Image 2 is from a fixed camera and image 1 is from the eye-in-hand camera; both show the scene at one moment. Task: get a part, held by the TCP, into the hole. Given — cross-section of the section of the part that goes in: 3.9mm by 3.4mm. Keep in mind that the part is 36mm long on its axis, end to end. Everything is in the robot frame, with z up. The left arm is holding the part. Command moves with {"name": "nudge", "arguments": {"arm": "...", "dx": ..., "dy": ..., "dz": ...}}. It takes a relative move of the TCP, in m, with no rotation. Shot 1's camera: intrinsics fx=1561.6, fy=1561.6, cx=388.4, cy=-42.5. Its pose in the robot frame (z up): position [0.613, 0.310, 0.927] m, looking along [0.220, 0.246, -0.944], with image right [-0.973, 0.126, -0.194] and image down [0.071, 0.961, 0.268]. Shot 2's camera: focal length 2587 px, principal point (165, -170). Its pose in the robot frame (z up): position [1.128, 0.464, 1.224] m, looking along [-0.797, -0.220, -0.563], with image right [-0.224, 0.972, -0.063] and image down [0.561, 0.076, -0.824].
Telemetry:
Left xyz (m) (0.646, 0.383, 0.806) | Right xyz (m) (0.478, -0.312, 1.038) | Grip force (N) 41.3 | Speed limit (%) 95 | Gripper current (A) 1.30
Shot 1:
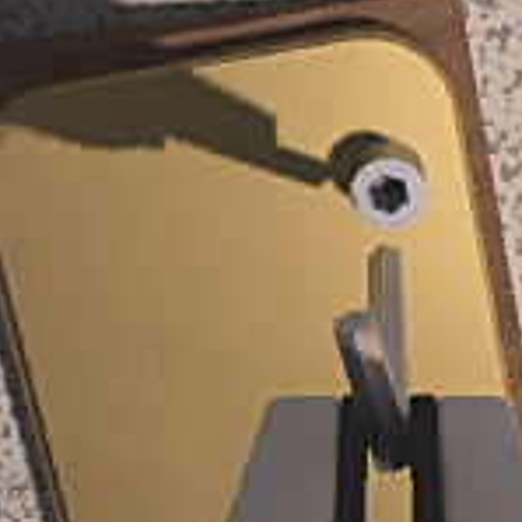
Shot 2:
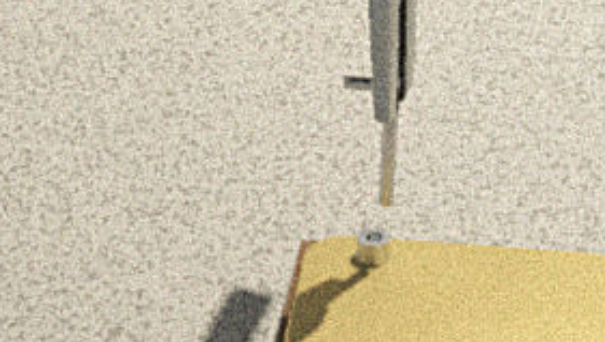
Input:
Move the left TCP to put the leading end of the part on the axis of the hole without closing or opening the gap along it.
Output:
{"name": "nudge", "arguments": {"arm": "left", "dx": -0.001, "dy": -0.003, "dz": 0.000}}
